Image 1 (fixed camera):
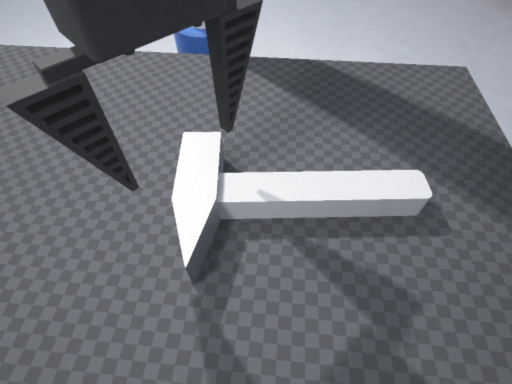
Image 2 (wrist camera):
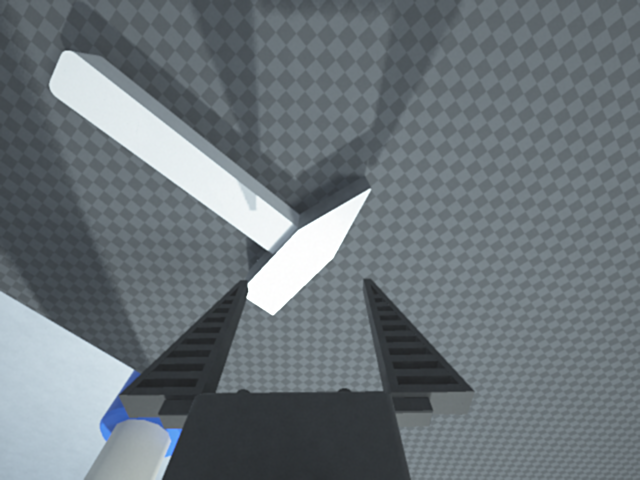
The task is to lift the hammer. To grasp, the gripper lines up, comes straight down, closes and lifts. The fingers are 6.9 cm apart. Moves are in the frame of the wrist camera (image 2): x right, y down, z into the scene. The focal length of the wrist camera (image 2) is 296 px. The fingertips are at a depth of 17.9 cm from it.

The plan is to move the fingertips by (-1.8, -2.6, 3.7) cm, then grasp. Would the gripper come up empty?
Yes

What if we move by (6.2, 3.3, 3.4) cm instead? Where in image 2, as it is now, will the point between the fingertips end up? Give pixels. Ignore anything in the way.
(394, 323)

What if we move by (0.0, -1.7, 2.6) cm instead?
(307, 254)

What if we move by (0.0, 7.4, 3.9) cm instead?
(308, 377)

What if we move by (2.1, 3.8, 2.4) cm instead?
(337, 334)
